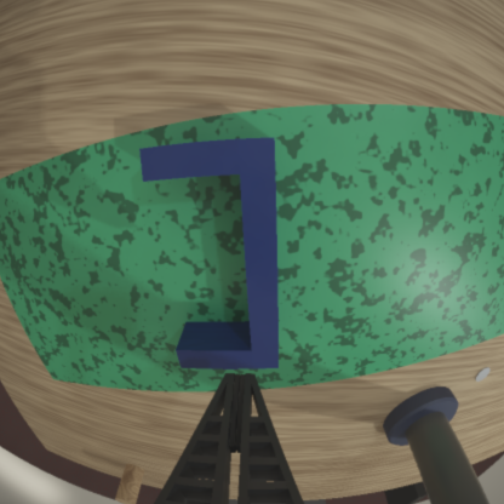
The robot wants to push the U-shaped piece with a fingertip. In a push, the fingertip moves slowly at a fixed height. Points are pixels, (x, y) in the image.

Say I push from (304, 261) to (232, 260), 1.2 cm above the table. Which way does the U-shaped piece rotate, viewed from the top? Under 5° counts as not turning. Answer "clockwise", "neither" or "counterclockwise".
neither
